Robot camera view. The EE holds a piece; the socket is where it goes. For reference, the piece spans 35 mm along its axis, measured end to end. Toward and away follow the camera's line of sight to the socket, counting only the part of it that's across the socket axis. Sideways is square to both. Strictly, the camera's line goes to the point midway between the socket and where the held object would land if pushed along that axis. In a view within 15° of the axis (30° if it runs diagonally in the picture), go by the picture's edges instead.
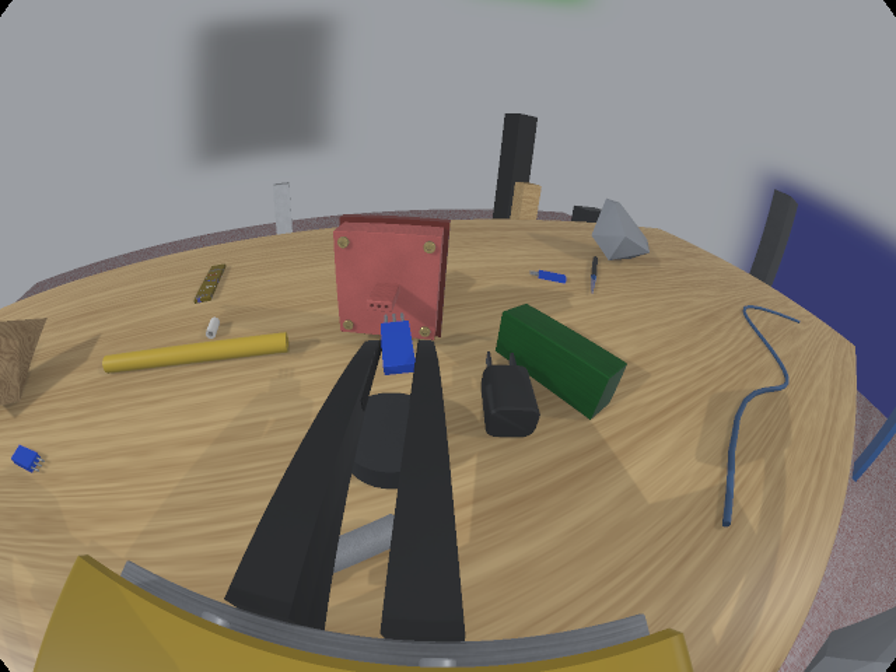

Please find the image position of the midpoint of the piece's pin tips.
(393, 314)
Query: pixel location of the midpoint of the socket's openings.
(379, 306)
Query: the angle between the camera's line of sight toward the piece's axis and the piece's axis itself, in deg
34°
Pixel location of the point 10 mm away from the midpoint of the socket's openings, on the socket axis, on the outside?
(374, 317)
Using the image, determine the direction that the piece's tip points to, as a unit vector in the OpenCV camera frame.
[-0.18, -0.60, 0.77]
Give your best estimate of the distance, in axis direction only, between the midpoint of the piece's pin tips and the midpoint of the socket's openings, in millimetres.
10.7 mm
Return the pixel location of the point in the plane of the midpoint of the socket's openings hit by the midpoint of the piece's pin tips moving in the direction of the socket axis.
(398, 303)
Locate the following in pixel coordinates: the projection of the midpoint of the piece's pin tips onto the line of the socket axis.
(373, 317)
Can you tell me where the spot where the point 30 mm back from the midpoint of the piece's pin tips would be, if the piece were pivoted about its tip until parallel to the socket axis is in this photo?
(378, 355)
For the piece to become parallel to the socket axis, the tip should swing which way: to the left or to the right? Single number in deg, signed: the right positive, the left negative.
14
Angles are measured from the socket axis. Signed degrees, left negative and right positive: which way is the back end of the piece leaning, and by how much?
+14°
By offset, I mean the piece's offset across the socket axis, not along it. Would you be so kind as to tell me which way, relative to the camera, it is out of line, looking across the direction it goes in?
Toward the camera
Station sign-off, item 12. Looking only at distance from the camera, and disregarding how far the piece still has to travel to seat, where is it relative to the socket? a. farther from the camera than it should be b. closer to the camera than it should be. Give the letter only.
b
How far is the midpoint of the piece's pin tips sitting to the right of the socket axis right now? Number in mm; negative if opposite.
7.5
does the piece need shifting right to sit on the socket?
no
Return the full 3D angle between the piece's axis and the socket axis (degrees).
14°
